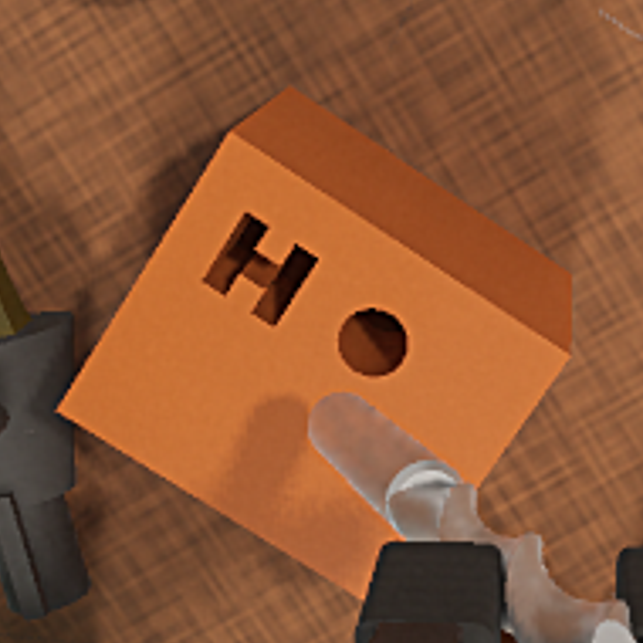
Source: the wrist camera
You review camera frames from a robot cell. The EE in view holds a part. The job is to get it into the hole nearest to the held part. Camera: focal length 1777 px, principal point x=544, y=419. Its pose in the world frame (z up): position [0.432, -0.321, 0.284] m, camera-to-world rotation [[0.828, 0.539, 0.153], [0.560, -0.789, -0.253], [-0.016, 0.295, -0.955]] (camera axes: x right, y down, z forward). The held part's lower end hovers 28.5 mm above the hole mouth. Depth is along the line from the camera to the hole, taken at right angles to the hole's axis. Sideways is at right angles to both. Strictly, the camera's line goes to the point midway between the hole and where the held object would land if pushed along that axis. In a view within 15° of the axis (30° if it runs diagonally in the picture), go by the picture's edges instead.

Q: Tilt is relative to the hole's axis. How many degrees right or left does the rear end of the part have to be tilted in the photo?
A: 14° left.
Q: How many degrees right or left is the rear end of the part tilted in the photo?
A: 14° right.
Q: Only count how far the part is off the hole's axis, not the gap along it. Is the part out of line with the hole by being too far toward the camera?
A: No
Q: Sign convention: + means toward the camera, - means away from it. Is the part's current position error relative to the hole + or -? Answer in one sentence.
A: The error is -.
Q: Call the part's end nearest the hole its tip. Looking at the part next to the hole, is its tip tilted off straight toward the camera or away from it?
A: Its tip is tilted off away from the camera.
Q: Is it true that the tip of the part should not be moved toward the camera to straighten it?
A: No
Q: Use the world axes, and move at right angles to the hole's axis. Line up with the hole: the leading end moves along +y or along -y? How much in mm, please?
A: 3 mm +y
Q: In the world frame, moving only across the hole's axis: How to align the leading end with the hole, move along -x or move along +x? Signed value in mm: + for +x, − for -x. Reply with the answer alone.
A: -1
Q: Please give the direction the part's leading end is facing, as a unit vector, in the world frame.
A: [-0.20, -0.27, -0.94]
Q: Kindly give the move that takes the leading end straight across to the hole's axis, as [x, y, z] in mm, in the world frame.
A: [-0.7, 2.7, 0.0]
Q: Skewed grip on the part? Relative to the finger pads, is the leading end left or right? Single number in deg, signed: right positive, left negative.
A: -18
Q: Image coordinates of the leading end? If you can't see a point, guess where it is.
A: x=340, y=424
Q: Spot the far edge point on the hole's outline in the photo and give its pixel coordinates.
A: x=359, y=374
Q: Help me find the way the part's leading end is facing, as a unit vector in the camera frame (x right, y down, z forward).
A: [-0.30, -0.17, 0.94]
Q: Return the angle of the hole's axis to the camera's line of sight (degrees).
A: 16
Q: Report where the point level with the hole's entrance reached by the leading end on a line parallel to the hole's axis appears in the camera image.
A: x=366, y=362
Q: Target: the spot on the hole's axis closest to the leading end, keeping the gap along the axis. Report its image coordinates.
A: x=347, y=403
